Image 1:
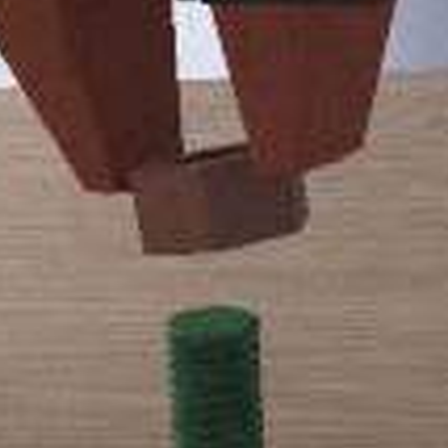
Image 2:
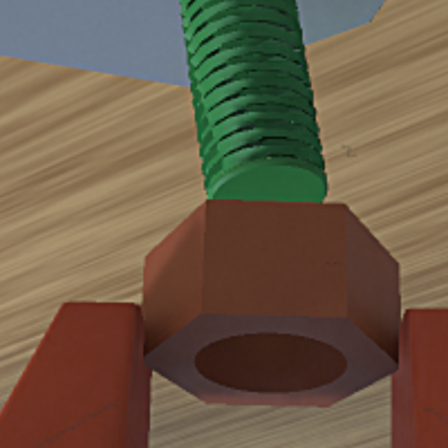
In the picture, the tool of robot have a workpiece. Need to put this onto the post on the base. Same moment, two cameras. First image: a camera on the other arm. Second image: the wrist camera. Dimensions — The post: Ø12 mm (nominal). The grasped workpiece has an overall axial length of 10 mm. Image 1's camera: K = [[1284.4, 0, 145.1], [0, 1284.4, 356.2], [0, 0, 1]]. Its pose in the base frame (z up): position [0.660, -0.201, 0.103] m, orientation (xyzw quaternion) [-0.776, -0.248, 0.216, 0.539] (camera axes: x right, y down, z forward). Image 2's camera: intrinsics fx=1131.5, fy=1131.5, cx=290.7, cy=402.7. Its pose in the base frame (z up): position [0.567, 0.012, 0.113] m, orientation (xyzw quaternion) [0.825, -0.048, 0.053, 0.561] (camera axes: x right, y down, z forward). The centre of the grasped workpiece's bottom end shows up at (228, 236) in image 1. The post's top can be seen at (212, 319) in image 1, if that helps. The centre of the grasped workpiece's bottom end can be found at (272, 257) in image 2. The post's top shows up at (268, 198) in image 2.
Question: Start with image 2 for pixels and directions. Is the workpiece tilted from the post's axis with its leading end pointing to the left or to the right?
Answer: right

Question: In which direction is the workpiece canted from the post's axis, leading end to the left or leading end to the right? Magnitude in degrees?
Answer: right, 8.7°

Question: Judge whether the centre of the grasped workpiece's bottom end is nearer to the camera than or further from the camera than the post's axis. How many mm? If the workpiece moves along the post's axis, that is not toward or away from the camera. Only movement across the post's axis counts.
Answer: nearer, 5.3 mm

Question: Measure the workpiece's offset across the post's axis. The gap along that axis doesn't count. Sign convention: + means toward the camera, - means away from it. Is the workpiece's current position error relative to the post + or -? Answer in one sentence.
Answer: The error is +.
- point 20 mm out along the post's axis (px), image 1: (203, 157)
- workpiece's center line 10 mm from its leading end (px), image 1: (214, 156)
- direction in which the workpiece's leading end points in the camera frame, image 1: [0.19, 0.95, 0.24]
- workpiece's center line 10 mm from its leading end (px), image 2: (270, 362)
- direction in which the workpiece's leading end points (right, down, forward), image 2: [0.01, -0.93, 0.36]
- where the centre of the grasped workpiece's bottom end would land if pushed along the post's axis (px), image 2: (258, 168)
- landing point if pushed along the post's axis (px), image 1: (232, 307)
